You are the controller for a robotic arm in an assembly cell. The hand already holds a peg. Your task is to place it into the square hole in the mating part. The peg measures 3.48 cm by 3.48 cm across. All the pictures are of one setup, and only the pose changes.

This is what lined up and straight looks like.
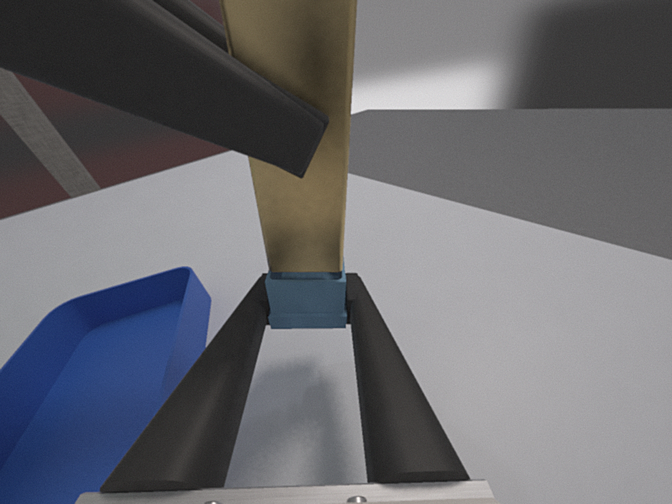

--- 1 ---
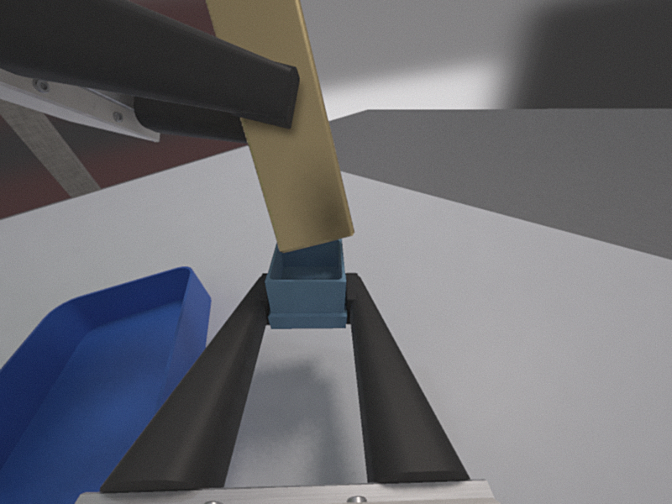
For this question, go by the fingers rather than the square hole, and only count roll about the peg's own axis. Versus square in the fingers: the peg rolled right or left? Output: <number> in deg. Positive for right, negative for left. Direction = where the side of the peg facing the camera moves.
0
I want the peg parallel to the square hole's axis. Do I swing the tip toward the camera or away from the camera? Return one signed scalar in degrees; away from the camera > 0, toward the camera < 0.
28
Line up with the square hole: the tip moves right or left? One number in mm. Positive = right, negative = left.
-7
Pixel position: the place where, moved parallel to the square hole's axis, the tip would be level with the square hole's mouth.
[320, 257]
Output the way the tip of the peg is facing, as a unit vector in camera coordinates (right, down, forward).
[0.24, 0.96, 0.17]

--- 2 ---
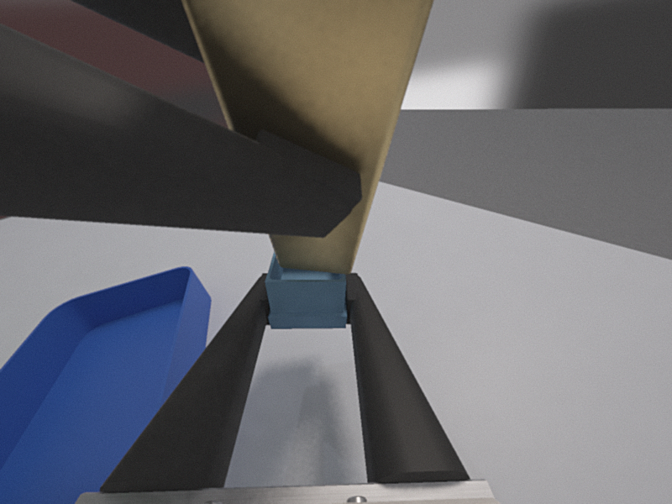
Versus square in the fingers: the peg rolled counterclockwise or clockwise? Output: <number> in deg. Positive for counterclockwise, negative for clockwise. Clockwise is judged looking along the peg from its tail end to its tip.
-6
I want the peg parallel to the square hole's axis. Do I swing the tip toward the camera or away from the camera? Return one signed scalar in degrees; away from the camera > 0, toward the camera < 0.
-26
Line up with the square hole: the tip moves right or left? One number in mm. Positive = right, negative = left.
-6
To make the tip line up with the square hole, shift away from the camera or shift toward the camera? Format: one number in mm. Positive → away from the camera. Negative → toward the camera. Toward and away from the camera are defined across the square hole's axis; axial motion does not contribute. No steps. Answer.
1
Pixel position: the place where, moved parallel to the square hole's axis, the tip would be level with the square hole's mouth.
[319, 257]
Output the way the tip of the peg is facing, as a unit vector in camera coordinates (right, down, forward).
[-0.06, 0.45, 0.89]

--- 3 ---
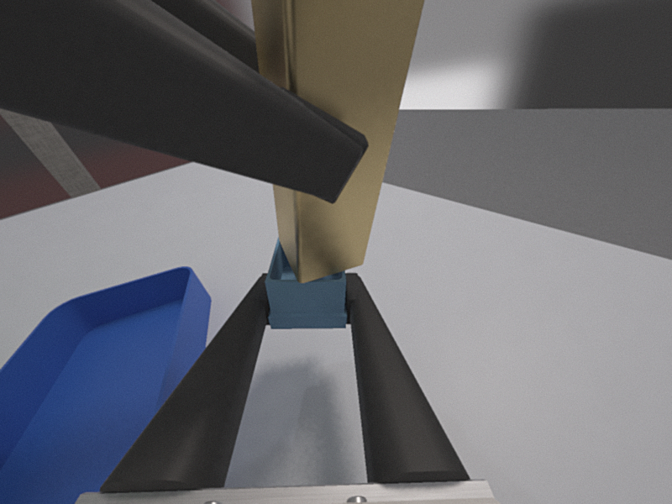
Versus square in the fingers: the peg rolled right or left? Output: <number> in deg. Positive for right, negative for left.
22
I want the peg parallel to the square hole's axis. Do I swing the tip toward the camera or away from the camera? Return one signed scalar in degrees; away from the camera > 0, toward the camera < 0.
-8
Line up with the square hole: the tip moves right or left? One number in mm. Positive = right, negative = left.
-6
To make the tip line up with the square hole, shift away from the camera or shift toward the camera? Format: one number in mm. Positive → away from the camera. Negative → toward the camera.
1
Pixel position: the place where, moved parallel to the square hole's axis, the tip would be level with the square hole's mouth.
[319, 257]
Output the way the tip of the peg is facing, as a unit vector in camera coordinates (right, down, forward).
[-0.08, 0.71, 0.70]

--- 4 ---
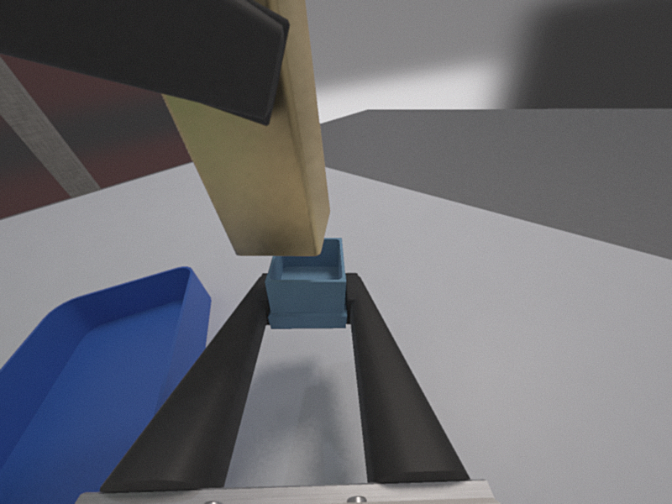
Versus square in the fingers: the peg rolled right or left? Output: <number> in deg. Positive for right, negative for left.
-23
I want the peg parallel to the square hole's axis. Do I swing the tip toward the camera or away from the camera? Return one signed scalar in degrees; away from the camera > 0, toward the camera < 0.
-2
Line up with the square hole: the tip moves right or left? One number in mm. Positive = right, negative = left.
9
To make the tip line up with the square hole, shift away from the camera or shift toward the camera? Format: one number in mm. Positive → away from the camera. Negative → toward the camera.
9
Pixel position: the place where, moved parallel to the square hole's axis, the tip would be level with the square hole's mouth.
[291, 270]
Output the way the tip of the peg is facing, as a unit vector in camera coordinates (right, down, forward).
[0.09, 0.76, 0.64]

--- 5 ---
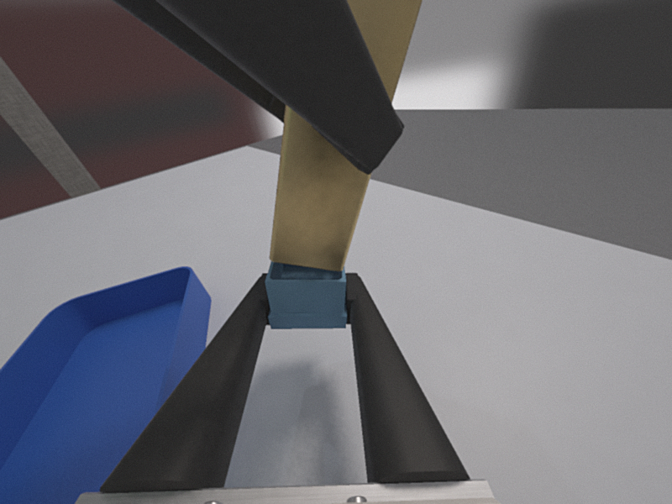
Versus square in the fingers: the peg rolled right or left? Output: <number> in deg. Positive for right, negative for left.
-25
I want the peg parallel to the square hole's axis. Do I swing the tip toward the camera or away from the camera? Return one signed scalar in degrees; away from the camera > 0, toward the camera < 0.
5
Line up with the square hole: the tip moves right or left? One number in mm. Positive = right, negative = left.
0
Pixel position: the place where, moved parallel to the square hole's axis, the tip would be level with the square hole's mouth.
[307, 257]
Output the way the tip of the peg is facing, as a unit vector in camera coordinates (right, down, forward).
[-0.22, 0.84, 0.49]

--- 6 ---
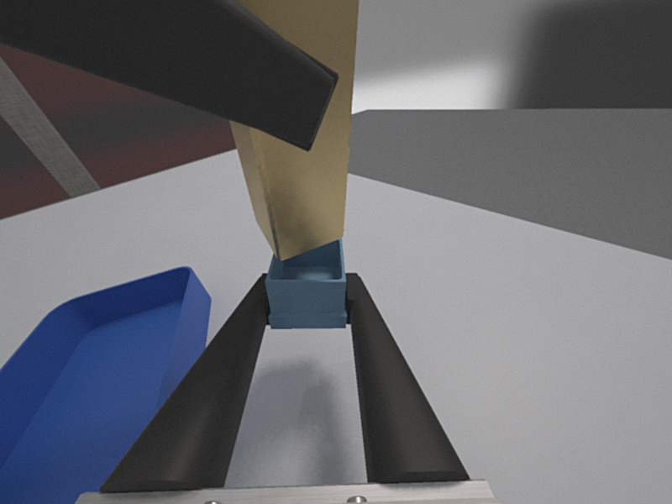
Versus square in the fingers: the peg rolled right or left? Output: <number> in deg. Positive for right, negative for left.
14
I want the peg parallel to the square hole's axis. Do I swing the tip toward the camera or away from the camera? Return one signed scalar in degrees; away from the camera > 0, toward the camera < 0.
-9
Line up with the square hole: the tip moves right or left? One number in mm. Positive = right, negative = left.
4
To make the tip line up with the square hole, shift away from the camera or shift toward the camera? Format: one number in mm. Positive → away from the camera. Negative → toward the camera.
-6
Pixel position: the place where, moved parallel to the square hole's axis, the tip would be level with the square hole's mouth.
[300, 251]
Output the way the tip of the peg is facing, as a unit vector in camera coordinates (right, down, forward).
[-0.03, 0.69, 0.72]

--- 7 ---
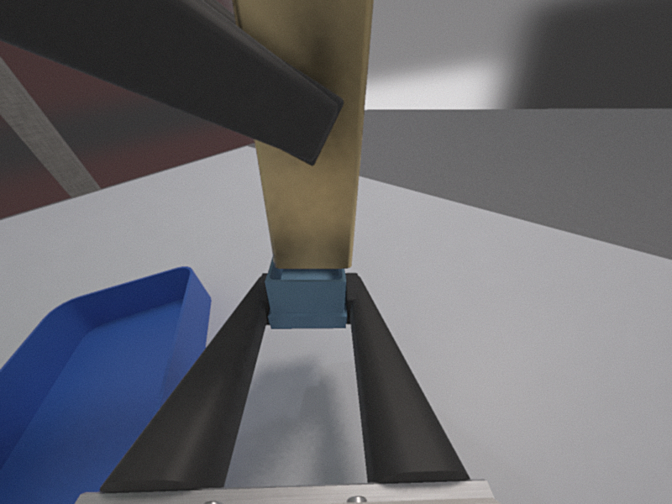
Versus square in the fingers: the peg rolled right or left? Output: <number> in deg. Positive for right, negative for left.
0
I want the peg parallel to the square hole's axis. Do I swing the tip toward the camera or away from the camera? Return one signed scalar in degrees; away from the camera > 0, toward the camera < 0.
1
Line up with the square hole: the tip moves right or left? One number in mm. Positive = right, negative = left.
-4
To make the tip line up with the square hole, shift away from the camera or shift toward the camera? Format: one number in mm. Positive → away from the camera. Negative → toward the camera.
4
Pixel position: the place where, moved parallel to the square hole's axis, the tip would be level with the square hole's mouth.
[315, 261]
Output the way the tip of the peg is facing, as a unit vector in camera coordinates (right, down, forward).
[-0.02, 0.81, 0.59]
